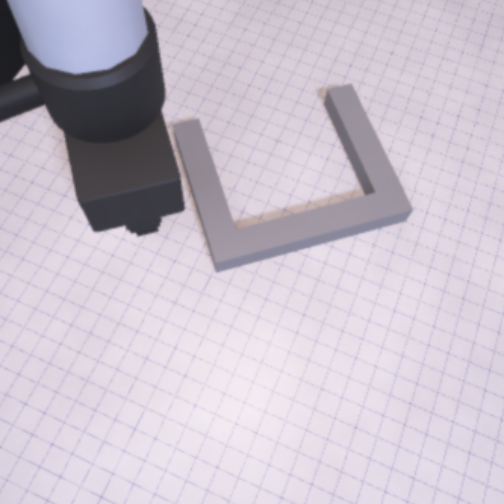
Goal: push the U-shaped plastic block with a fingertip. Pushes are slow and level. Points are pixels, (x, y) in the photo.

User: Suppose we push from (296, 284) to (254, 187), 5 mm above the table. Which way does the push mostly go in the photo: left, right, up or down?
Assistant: up

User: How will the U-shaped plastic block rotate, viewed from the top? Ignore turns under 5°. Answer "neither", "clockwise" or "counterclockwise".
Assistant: clockwise
